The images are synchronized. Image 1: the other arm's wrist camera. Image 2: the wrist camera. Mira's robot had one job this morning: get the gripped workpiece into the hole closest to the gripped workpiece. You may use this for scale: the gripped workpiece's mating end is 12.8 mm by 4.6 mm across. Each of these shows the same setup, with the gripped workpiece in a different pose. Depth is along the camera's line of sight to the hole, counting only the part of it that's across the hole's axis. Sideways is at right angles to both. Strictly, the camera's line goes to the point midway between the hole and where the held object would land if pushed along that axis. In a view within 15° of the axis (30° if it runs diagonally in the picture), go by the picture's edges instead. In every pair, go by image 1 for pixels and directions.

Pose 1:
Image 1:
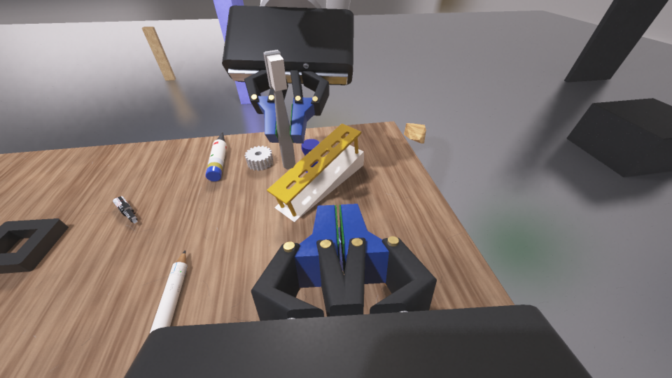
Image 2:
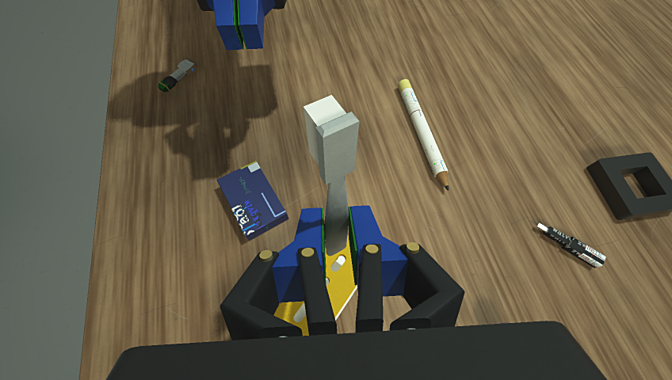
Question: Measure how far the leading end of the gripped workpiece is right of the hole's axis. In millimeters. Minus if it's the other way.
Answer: 5.2

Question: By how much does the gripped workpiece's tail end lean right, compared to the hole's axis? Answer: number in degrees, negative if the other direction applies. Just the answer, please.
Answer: 9

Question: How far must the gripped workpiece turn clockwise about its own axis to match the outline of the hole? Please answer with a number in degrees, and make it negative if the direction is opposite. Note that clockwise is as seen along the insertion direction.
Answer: -24

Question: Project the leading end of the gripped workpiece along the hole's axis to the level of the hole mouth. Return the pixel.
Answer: (295, 183)

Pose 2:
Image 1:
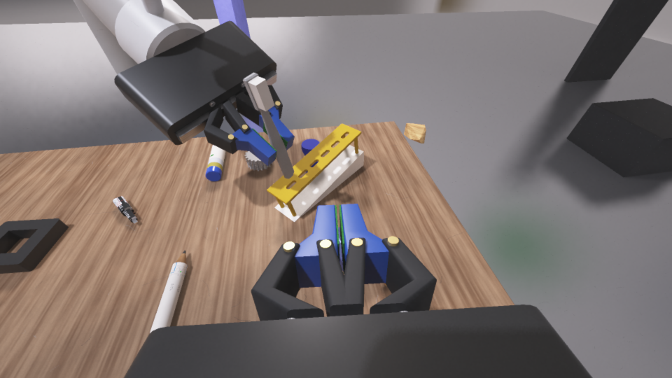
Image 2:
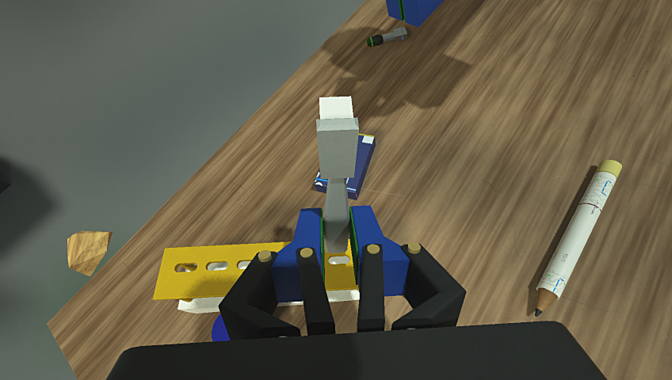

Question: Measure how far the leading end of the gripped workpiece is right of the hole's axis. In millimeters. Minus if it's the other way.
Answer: 2.3

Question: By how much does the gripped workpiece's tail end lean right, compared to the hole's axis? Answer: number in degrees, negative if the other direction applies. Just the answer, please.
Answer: 0

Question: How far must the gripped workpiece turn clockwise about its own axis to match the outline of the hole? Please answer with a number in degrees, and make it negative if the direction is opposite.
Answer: 0

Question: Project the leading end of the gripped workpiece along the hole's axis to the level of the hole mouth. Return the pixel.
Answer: (293, 184)

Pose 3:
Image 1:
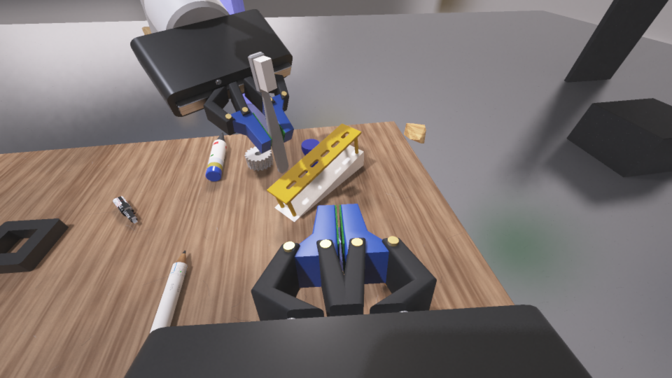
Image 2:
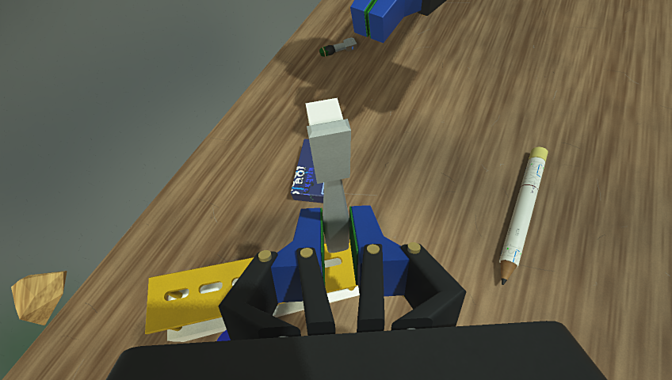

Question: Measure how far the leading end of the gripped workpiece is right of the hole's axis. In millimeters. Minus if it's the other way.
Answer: -1.5

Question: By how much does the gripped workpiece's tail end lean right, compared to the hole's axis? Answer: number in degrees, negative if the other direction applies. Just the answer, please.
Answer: 7

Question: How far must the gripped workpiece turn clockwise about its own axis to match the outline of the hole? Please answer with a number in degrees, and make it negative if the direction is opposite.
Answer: -2

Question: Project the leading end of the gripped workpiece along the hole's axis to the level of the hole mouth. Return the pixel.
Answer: (290, 185)

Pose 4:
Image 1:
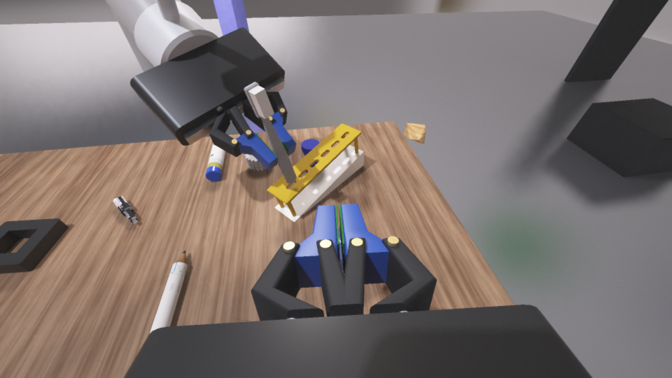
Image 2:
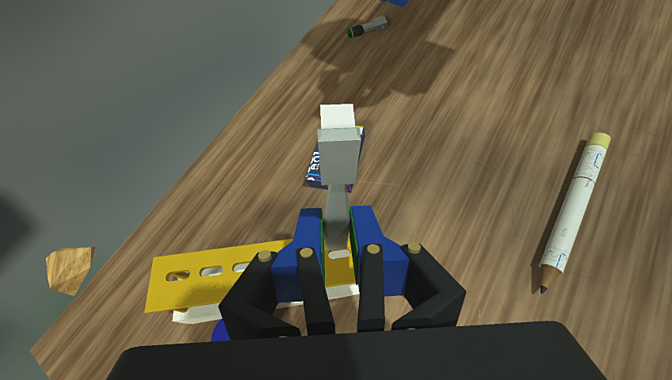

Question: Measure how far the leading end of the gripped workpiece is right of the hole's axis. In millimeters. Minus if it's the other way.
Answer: 2.5

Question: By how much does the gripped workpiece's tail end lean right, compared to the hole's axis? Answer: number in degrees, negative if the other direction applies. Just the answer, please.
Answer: -1

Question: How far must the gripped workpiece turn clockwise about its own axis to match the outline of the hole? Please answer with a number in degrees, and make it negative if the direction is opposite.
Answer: -5

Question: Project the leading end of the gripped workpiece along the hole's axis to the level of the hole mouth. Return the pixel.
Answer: (293, 184)

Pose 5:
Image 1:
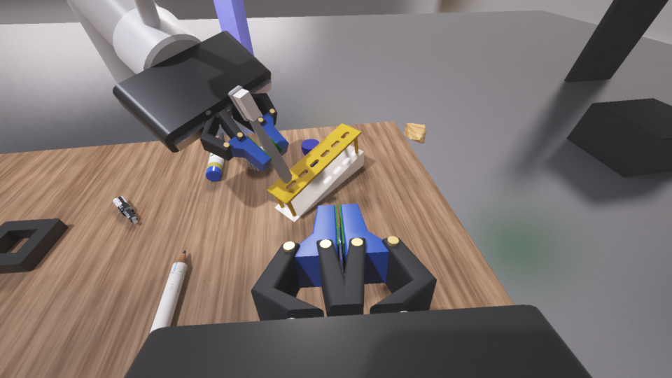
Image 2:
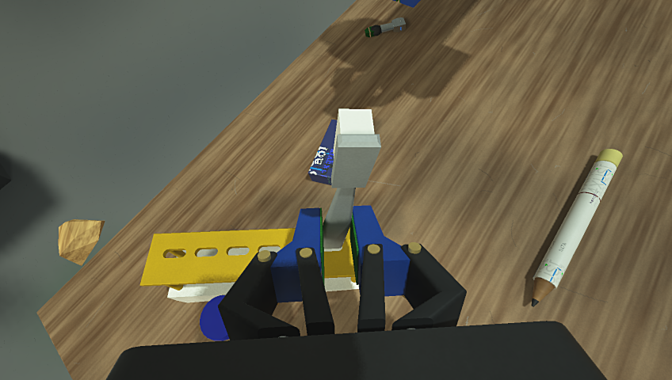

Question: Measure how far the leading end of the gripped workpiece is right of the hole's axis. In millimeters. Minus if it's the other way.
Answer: -0.7

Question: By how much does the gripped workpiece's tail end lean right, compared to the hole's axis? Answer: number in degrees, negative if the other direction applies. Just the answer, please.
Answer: -6

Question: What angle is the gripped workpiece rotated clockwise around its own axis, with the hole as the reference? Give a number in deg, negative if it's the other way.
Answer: -1

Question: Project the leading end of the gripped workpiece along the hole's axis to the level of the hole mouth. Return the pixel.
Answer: (290, 184)
